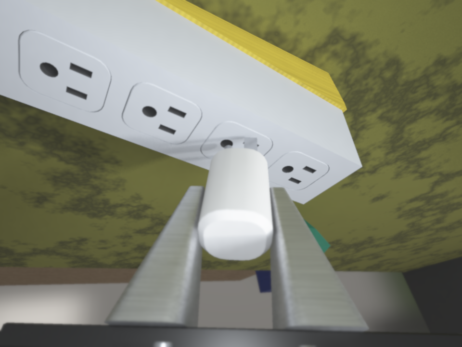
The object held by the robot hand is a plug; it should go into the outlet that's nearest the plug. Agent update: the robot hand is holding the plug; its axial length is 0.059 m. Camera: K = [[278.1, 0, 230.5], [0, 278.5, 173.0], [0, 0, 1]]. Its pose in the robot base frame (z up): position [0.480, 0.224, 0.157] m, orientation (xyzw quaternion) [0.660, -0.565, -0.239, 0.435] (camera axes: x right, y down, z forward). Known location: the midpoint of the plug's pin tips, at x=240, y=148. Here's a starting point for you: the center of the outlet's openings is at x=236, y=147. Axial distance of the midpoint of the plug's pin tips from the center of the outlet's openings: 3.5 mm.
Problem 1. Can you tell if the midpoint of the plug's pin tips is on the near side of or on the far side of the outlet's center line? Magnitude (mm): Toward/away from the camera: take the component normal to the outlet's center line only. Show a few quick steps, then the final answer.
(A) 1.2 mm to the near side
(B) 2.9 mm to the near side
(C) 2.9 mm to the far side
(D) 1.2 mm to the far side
Leading end at x=240, y=148, outlet at x=236, y=147
Gap along the axis ≈ 3.5 mm
Pushed straight in, it lands at x=240, y=144
Its miss has a component of 3.8 px to the near side
Scale that way ≈ 1.31 px/mm
Offset = 3.8 / 1.31 = 2.9 mm
Final answer: B
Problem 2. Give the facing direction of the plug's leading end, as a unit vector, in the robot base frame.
[-0.30, -0.30, -0.90]
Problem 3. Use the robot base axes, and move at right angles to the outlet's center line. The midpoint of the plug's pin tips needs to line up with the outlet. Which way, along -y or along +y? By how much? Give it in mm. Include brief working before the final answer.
Move right ≈ -2.0 mm, along [0.28, -0.94, 0.18]
Move to the far side ≈ 2.9 mm, along [-0.96, -0.26, 0.11]
y: -2.0 × -0.94 + 2.9 × -0.26 = 1.1 mm
Final answer: +y, 1.1 mm
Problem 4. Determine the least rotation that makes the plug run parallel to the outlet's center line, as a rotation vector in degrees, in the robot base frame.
[7, -14, 2]
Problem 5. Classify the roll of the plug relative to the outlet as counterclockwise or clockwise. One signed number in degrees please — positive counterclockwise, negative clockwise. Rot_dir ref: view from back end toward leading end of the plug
32
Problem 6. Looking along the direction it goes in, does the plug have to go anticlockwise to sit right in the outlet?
No
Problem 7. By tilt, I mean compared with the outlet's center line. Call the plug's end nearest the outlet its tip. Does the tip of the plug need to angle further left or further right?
Further left
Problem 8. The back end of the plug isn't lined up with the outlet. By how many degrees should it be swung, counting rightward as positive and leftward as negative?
+3°
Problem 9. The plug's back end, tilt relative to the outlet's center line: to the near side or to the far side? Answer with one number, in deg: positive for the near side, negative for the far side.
15
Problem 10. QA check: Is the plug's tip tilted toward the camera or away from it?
The tip is tilted 15° away from the camera.
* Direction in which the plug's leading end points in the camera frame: [0.06, -0.61, 0.79]
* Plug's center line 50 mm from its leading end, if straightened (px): x=242, y=240
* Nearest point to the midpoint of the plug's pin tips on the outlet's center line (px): x=236, y=152
